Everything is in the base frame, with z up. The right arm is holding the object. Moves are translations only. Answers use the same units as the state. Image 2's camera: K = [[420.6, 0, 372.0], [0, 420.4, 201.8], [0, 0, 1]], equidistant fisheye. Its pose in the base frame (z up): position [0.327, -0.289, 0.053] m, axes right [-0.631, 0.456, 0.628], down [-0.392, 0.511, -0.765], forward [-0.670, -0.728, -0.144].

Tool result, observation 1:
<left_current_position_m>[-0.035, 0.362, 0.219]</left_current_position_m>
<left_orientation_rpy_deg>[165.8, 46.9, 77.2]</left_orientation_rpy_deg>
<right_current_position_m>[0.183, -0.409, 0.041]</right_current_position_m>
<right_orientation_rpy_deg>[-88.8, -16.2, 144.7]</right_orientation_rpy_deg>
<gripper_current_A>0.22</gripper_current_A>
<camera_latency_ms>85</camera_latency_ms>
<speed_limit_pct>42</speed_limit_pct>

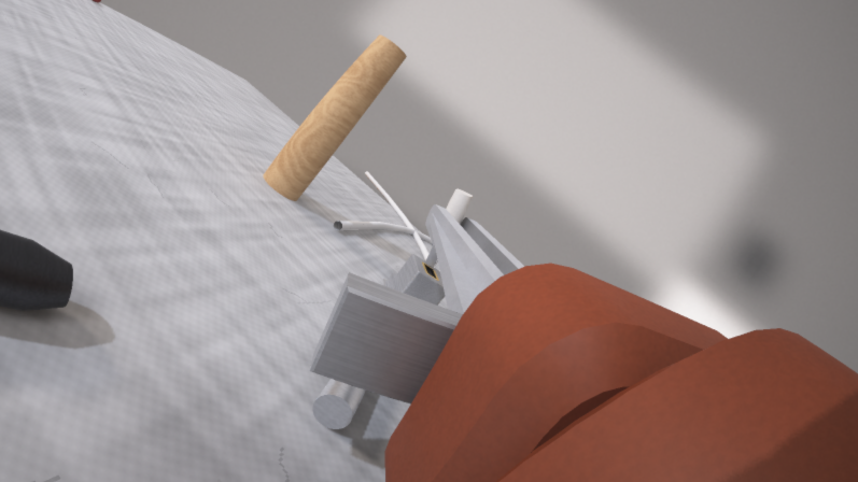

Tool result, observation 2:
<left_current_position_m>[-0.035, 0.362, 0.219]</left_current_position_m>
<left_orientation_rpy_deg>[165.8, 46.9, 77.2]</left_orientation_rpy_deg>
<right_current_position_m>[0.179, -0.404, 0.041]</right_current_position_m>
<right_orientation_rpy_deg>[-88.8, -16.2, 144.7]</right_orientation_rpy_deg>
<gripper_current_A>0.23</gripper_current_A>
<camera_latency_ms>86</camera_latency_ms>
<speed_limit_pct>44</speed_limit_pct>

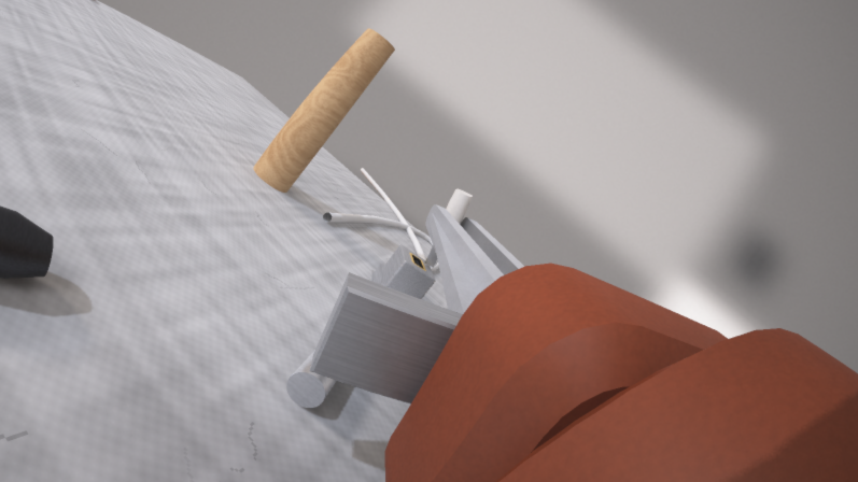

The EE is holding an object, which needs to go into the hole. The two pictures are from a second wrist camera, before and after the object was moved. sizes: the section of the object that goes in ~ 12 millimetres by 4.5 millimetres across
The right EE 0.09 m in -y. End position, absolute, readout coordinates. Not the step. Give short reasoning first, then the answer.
Now at [0.179, -0.404, 0.041]
Move by [0.000, -0.090, 0.000]
x: 0.179 + 0.000 = 0.179
y: -0.404 - 0.090 = -0.494
z: 0.041 + 0.000 = 0.041
Answer: [0.179, -0.494, 0.041]
